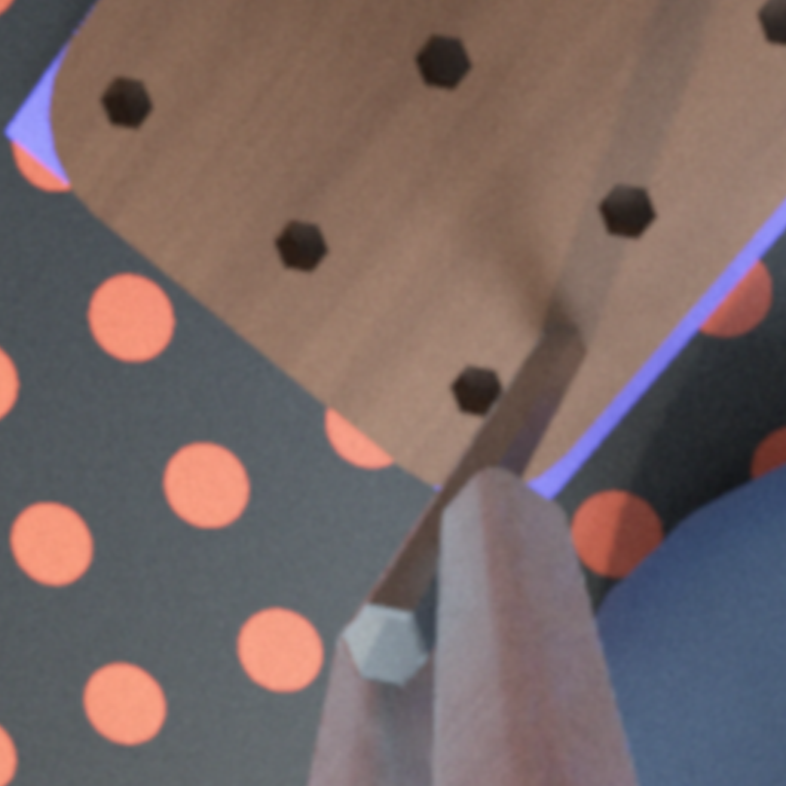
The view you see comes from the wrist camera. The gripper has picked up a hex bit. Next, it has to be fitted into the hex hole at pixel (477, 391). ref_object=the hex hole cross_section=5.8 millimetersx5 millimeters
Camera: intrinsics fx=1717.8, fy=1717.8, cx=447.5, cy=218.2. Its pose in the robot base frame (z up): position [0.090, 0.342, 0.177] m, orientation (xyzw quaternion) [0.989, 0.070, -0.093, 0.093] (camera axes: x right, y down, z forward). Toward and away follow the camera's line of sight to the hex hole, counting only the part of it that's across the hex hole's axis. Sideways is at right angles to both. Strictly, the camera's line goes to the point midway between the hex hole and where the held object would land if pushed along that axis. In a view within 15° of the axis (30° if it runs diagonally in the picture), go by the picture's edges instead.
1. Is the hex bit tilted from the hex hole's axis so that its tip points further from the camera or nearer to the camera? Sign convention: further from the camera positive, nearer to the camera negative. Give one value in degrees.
0.0
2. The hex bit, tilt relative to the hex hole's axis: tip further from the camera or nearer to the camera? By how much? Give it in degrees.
0.0°
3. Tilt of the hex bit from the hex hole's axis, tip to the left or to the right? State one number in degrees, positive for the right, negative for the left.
0.5
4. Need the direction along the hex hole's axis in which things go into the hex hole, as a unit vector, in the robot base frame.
[0.00, 0.00, -1.00]
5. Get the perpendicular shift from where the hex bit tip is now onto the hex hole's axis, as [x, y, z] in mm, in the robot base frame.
[-7.6, -6.0, 0.0]
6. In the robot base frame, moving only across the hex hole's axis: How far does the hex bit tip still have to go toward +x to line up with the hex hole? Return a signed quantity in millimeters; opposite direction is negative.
-7.6
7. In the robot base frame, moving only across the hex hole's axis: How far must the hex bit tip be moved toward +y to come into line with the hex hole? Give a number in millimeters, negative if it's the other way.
-6.0
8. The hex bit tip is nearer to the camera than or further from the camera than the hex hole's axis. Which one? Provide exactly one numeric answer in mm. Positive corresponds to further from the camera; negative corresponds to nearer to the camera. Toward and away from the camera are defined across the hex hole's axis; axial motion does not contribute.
-8.5
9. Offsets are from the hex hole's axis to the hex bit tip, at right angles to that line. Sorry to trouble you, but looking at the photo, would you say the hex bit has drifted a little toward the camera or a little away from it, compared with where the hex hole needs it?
toward
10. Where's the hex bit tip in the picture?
(562, 346)
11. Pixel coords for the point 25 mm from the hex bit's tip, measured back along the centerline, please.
(519, 417)
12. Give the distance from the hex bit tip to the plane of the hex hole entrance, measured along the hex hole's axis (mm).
0.2
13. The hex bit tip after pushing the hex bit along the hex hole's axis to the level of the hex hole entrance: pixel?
(562, 345)
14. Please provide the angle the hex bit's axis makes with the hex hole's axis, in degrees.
0.5
